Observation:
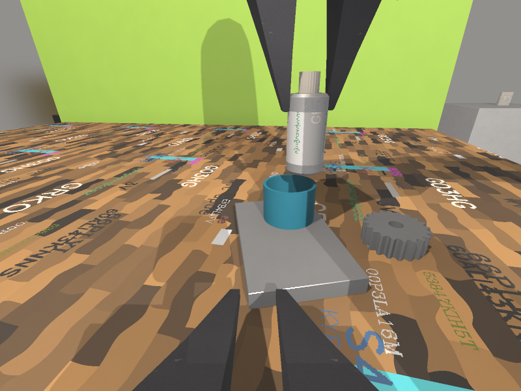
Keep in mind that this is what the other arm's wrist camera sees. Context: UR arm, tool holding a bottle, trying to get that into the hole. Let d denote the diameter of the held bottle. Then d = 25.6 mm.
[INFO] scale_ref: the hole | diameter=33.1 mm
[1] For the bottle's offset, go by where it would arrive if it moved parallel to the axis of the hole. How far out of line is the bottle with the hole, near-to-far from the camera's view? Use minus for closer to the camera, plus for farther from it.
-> +8 mm
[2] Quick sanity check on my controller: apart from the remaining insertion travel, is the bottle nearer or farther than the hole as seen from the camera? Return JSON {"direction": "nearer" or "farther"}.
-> {"direction": "farther"}
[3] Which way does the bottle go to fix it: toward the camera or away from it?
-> Toward the camera, 8 mm.
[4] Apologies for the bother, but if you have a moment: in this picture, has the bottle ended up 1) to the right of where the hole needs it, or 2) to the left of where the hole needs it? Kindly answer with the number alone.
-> 1
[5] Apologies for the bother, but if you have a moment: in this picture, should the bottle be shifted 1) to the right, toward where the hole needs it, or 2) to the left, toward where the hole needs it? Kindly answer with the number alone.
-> 2
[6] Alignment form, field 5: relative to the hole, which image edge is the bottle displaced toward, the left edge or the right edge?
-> Right edge
